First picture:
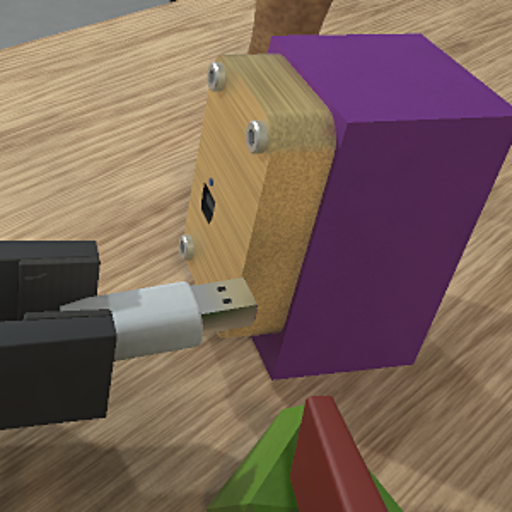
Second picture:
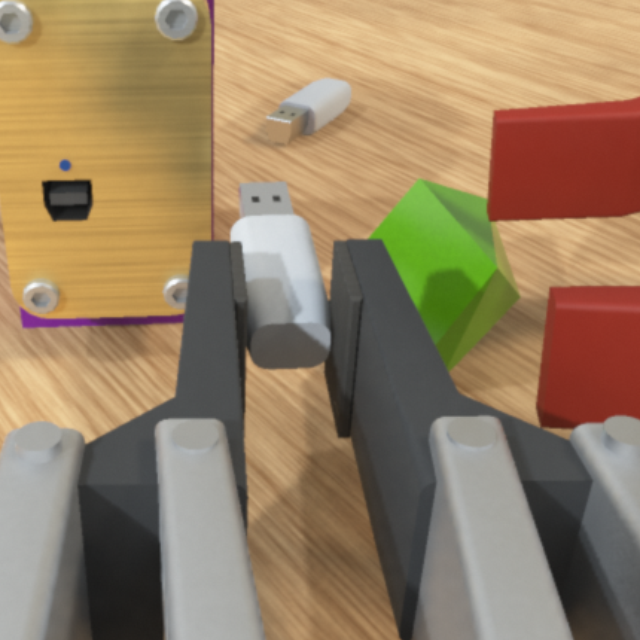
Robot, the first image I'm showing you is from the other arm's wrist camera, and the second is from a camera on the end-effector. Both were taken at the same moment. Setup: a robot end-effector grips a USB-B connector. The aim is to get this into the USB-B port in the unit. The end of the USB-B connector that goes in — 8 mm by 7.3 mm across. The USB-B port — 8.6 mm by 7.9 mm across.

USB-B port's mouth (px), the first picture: (207, 204)
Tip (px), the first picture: (249, 303)
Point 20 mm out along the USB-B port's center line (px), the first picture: (127, 209)
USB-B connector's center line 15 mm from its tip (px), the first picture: (179, 315)
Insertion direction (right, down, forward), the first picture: [0.98, -0.05, 0.20]
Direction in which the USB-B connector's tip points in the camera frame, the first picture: [0.98, -0.14, 0.13]
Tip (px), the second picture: (261, 199)
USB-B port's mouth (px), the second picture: (68, 200)
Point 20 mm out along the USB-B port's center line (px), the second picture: (59, 256)
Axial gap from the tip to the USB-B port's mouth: 1.5 mm
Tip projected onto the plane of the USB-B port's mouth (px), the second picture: (260, 196)
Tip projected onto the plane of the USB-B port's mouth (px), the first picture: (256, 302)

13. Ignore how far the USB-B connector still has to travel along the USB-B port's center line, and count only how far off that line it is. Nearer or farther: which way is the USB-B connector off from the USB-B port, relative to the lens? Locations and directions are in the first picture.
Nearer

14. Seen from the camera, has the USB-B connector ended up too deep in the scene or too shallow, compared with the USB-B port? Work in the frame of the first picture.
Too shallow

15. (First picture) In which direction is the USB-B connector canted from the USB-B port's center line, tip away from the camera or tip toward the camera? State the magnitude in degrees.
4° toward

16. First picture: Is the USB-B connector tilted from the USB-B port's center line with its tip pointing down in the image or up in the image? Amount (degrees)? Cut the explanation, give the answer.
5° up

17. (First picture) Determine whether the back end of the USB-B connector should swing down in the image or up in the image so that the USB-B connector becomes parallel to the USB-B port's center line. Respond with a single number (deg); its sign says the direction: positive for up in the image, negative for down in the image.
+5

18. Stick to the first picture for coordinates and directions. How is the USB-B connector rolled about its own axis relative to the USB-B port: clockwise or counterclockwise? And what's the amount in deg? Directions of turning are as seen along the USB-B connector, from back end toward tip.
0°
